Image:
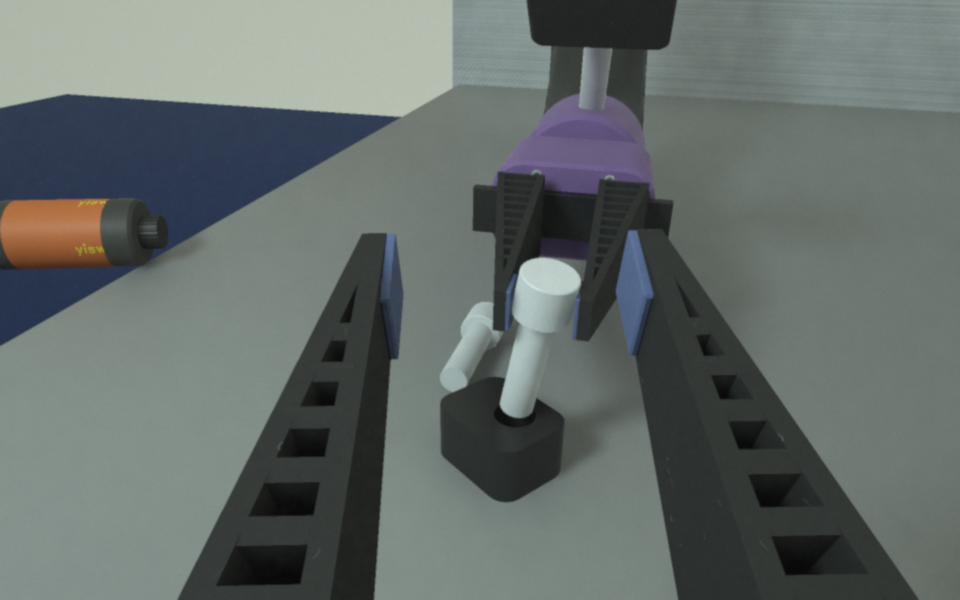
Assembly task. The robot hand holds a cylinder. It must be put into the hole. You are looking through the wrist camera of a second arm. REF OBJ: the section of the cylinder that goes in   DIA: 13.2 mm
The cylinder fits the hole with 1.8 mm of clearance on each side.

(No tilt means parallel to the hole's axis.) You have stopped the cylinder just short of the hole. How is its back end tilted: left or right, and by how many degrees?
Right, 8°
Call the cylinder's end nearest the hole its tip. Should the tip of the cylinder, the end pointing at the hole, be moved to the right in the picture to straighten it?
Yes
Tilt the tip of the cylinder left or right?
Right
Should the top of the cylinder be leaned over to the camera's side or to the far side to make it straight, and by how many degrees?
To the far side, 10 degrees.
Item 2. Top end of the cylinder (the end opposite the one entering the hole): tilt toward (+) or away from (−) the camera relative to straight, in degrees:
10°
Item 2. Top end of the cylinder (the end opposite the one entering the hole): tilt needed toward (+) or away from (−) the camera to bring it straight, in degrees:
-10°
